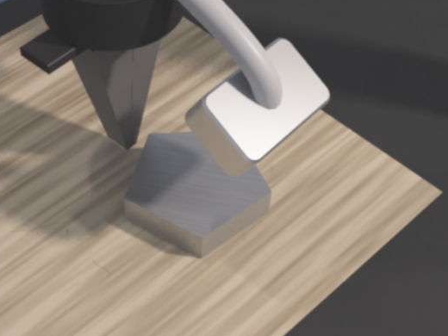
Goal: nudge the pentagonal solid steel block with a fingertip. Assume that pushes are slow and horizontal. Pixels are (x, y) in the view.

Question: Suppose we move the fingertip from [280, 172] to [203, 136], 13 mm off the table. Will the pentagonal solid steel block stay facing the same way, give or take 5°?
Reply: No
